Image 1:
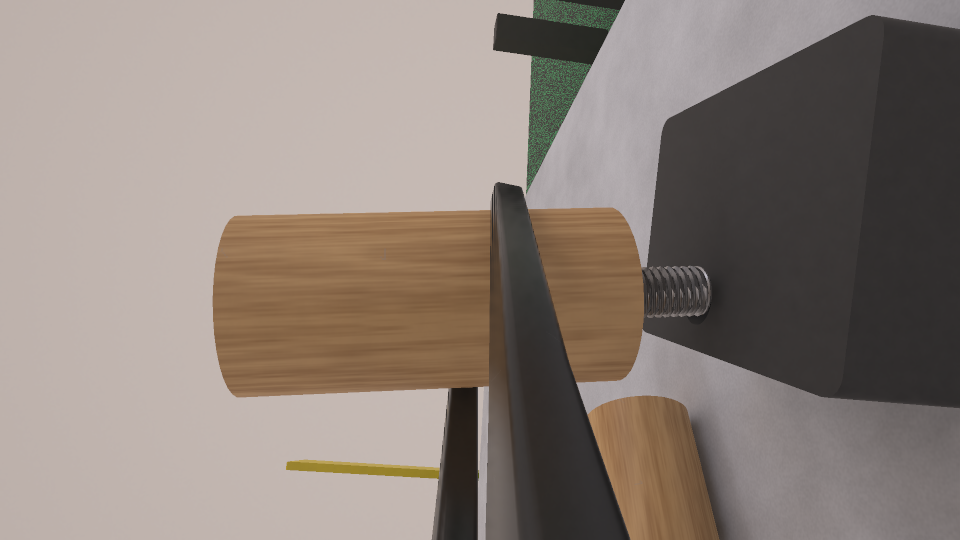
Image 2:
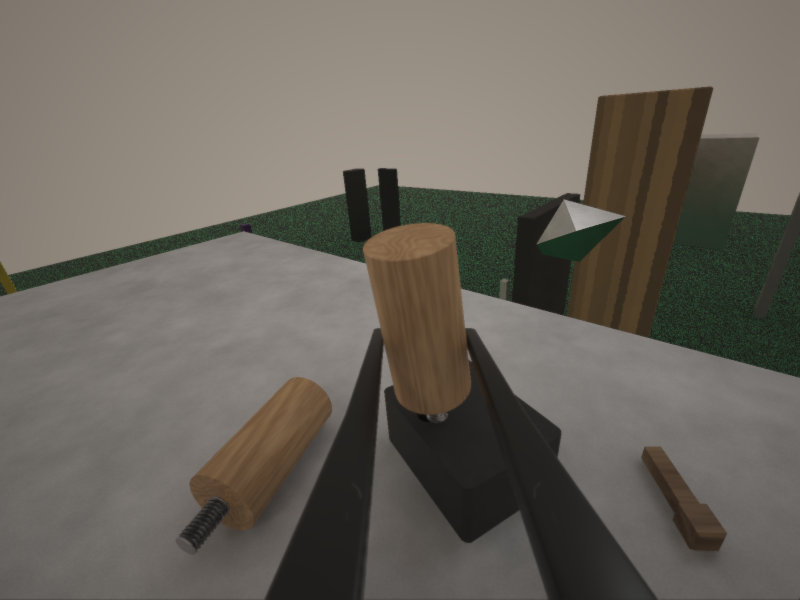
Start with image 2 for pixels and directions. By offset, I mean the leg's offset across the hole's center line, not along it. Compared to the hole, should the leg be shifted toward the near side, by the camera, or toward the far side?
Toward the far side, 3.5 mm.
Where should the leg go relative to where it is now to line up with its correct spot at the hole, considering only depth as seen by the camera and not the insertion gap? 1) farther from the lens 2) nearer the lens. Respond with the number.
1
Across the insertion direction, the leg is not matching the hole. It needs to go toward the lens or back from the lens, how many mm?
Back from the lens, 3.5 mm.
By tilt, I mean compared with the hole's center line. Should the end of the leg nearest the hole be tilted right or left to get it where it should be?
left
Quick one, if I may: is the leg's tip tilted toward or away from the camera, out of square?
Away
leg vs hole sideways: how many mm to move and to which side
4.0 mm, left
